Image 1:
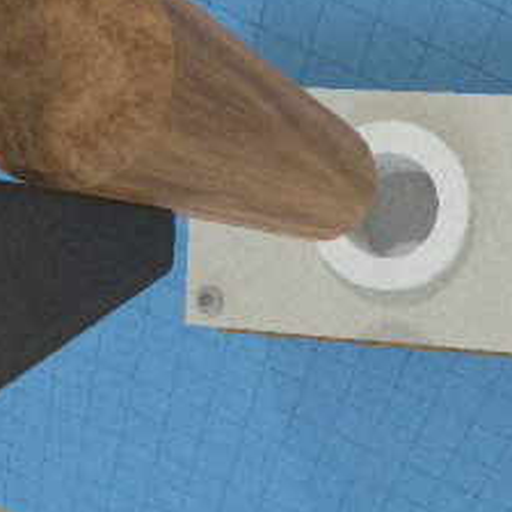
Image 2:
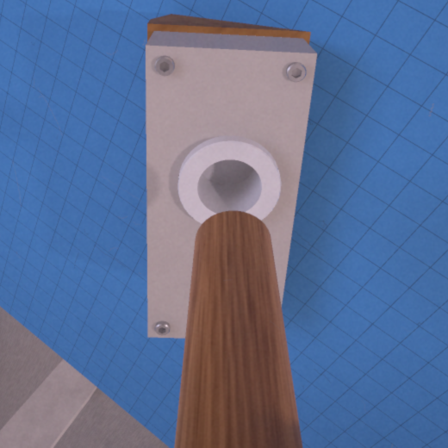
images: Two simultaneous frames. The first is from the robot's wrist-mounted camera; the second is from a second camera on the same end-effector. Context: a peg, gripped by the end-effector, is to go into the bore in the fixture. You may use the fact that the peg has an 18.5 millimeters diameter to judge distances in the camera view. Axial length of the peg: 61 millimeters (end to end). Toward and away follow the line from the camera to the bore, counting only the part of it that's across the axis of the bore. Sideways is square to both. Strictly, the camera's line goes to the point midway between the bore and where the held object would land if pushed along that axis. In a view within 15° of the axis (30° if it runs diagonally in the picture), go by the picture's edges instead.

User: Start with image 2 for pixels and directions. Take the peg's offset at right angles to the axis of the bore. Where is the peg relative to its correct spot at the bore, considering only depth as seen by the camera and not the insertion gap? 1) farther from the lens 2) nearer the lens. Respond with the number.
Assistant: 2
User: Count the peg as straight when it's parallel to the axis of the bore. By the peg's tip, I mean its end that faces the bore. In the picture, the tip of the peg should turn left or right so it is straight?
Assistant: left
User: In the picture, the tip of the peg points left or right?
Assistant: right
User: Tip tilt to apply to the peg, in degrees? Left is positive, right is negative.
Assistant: +2°
